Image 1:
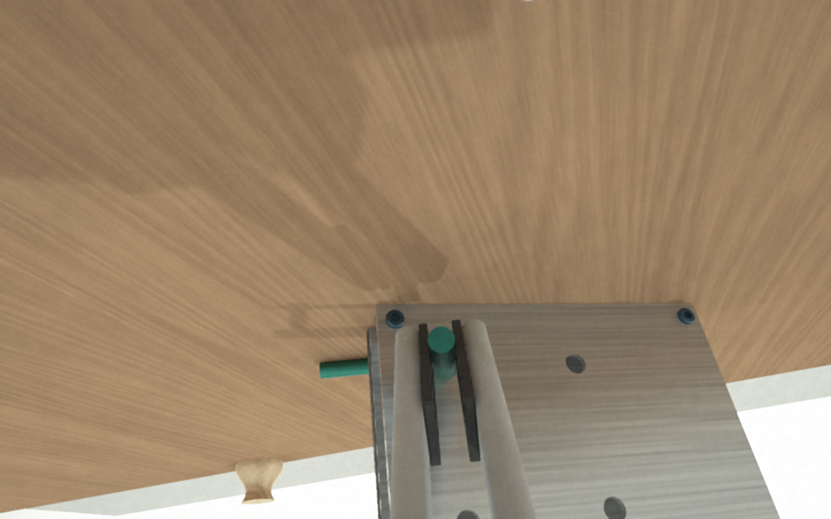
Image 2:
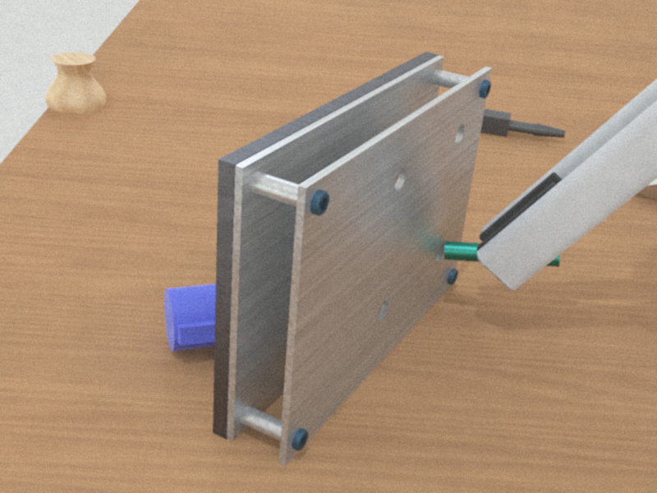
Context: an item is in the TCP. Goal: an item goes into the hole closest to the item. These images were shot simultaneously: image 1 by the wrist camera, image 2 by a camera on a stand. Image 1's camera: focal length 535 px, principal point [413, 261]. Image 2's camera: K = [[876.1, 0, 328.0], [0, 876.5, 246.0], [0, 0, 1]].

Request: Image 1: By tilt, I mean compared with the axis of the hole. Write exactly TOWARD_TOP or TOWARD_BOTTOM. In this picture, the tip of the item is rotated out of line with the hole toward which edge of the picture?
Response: TOWARD_TOP
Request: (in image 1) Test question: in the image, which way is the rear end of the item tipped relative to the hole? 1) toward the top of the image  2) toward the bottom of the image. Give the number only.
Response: 2
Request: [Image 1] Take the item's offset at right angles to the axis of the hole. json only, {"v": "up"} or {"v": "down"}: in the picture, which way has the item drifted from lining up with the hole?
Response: {"v": "down"}
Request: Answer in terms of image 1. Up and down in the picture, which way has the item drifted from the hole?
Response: Down
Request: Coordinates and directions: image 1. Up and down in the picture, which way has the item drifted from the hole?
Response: Down
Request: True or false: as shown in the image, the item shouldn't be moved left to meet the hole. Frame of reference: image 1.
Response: True
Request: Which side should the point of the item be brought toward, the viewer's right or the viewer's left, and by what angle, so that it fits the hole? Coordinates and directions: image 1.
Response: The viewer's left, 15°
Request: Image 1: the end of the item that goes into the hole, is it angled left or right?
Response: right
